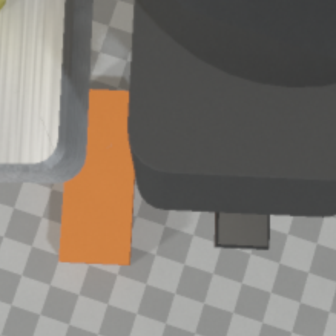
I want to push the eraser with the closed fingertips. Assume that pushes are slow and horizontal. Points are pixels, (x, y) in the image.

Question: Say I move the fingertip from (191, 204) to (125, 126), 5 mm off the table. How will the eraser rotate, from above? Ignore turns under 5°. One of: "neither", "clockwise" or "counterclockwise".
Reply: counterclockwise
